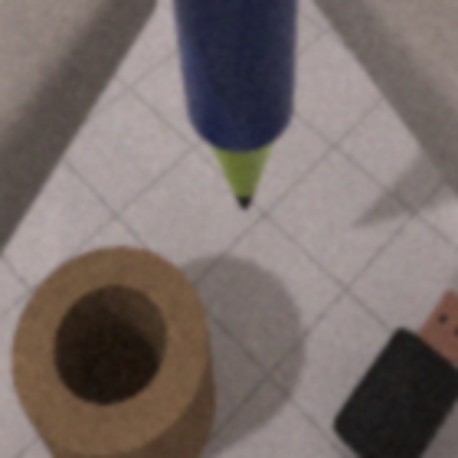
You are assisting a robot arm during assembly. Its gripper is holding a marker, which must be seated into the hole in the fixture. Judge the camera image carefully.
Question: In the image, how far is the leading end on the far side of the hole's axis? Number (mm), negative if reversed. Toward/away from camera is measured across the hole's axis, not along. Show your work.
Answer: Leading end at (244, 206), hole at (110, 342)
Gap along the axis ≈ 9.6 mm
Pushed straight in, it lands at (245, 231)
Its miss has a component of 79.9 px farther from the camera
Scale that way ≈ 5.83 px/mm
Offset = 79.9 / 5.83 = 13.7 mm
Answer: 13.7
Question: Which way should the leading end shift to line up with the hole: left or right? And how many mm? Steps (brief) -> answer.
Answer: Leading end at (244, 206), hole at (110, 342)
Gap along the axis ≈ 9.6 mm
Pushed straight in, it lands at (245, 231)
Its miss has a component of 151.5 px right
Scale that way ≈ 5.88 px/mm
Offset = 151.5 / 5.88 = 25.8 mm
Answer: Left, 25.8 mm
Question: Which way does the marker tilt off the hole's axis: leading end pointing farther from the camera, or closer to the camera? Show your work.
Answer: Leading end at (244, 206)
50 mm back along its center line: (237, 43)
If it were straight, that would be at (237, 29)
The difference has a component of 13.0 px closer to the camera
At about 6.23 px/mm, that's 13.0 / 6.23 = 2.1 mm
Its back end leans asin(2.1 / 50) = 2° that way, so its leading end points farther from the camera
Answer: Farther
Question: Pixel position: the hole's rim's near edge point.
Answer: (116, 403)
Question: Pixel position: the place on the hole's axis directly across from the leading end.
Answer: (103, 320)
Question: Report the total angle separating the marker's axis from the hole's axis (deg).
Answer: 2°
